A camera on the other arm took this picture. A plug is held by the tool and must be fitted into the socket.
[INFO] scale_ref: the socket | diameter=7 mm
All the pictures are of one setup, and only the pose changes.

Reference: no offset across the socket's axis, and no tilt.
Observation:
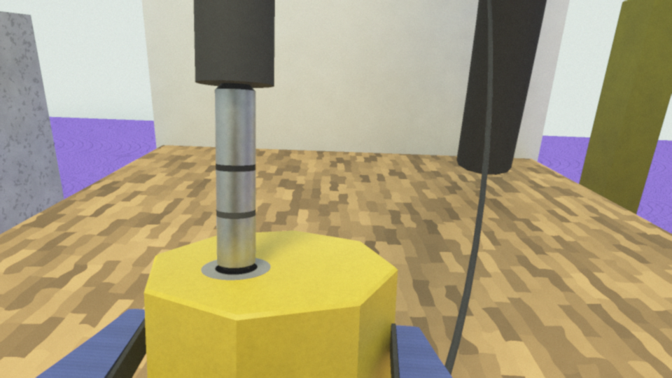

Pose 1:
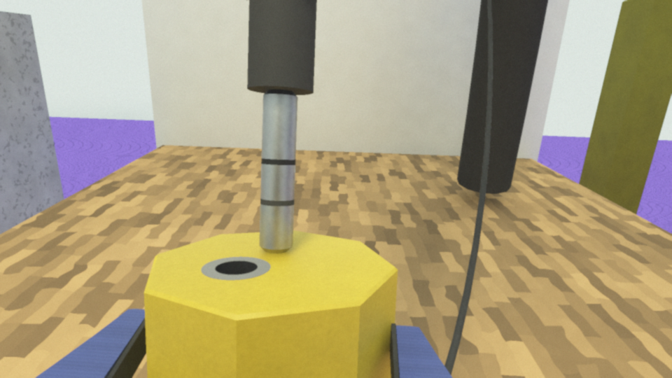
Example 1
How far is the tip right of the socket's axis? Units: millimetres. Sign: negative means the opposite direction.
+6.9
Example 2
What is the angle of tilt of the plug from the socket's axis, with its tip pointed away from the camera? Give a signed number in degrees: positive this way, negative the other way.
-3
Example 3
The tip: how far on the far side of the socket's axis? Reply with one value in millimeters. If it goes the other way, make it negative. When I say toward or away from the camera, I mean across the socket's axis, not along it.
+8.3
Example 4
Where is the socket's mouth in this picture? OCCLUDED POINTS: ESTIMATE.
[236, 267]
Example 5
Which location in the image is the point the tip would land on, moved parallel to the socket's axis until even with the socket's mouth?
[275, 251]
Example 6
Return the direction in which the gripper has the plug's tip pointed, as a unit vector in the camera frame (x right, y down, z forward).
[-0.04, 0.99, 0.10]
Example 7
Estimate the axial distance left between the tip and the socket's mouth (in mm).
0.3

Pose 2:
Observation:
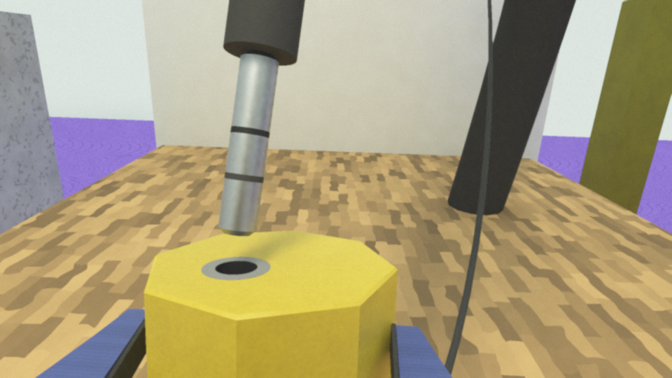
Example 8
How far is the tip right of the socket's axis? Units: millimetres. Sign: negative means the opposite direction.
+0.1
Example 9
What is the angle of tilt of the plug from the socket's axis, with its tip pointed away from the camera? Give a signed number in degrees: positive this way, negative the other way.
-6
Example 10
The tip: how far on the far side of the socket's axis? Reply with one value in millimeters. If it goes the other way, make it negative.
+0.1
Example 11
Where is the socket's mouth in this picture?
[236, 267]
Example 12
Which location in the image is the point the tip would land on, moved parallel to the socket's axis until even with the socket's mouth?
[237, 267]
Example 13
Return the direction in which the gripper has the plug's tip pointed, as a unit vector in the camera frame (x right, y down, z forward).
[-0.14, 0.99, 0.02]
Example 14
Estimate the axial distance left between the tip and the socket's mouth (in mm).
5.9

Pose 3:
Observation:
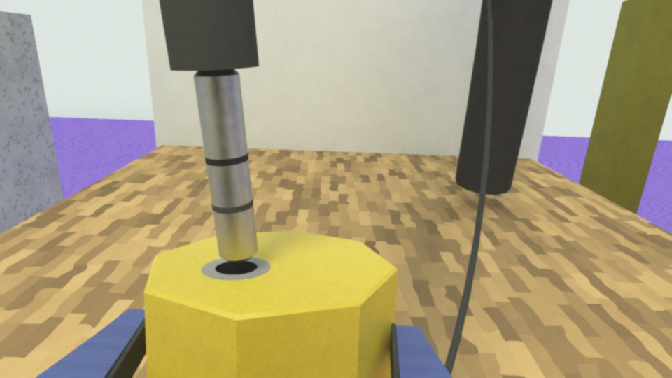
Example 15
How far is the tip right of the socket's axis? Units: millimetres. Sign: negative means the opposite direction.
+0.5
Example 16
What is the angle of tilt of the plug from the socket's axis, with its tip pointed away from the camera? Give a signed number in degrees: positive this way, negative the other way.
+10
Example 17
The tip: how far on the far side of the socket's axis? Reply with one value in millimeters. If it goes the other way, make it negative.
-1.1
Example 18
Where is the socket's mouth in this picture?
[236, 267]
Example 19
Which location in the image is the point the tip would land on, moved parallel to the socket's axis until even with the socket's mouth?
[239, 269]
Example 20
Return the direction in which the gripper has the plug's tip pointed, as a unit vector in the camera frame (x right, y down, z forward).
[0.03, 0.94, 0.34]
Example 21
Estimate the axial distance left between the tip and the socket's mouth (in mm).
2.4

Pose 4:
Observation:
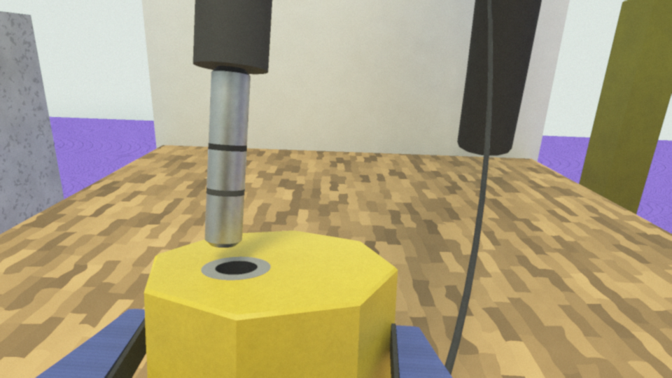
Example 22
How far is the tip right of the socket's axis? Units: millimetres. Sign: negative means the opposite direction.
-2.2
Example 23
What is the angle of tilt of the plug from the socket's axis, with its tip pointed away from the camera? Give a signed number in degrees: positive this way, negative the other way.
0
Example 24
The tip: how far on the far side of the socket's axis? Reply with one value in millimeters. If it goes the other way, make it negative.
+3.7
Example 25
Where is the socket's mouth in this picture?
[236, 267]
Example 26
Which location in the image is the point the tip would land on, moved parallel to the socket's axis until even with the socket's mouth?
[223, 261]
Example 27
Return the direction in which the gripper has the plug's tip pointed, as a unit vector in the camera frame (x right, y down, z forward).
[-0.08, 0.99, 0.13]
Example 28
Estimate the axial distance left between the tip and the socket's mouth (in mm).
3.1

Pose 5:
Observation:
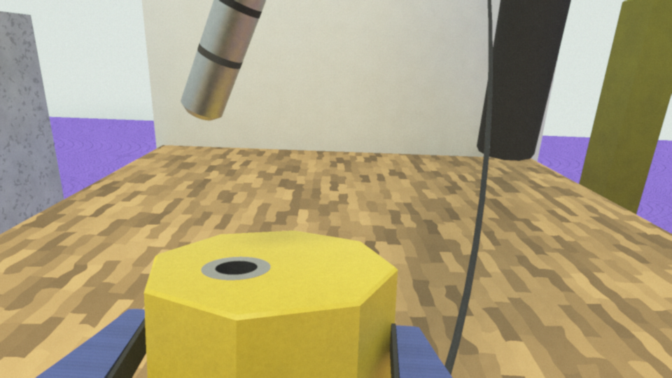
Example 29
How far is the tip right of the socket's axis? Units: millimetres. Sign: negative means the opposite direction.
-5.3
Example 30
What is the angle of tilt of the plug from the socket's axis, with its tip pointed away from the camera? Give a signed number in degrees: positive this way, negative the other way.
+23
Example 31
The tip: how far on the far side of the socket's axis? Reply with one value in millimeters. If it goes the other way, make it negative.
-1.4
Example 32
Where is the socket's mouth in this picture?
[236, 267]
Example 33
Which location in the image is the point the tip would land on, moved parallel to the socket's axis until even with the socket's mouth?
[203, 272]
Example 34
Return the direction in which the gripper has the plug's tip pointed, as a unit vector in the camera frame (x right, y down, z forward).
[-0.44, 0.80, 0.40]
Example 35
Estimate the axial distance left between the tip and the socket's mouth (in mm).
25.5

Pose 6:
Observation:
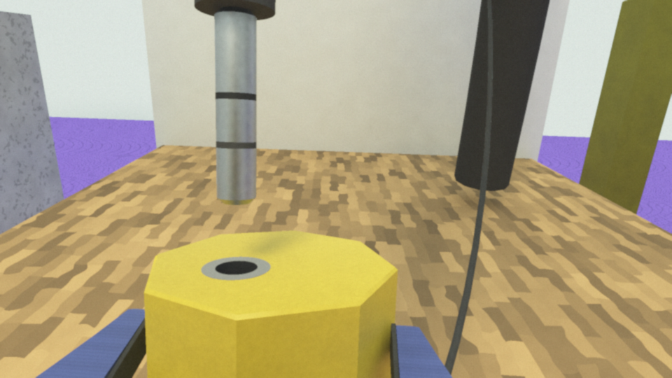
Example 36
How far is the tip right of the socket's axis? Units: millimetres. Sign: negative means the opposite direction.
+0.1
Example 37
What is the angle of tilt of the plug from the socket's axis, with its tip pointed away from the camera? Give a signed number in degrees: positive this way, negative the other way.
0
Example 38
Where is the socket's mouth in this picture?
[236, 267]
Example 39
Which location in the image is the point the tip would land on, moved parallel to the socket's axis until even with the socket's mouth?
[237, 267]
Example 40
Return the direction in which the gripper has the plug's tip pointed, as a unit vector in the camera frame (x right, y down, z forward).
[-0.03, 0.99, 0.15]
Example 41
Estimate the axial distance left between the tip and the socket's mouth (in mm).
11.2

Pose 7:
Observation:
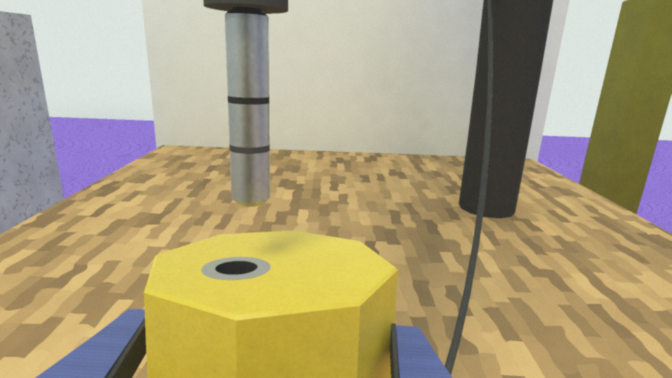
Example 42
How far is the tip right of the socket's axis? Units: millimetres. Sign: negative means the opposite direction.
+2.4
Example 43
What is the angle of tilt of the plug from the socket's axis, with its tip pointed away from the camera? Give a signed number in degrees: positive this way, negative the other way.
+8
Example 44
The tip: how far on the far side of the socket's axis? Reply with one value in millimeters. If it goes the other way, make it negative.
+0.8
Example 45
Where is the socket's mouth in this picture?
[236, 267]
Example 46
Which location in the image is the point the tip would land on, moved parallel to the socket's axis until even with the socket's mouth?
[251, 265]
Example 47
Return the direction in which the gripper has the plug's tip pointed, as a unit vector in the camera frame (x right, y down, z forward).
[-0.04, 0.96, 0.29]
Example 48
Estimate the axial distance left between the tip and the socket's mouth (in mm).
11.1
